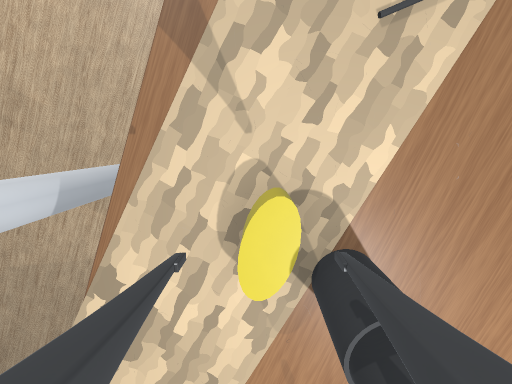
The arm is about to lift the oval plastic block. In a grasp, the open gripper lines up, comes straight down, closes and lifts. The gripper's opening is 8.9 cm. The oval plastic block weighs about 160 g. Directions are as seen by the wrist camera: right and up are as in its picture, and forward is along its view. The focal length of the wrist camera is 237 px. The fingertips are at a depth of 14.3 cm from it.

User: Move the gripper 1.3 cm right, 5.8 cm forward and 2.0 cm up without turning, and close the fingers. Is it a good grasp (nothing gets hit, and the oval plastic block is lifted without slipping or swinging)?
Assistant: No
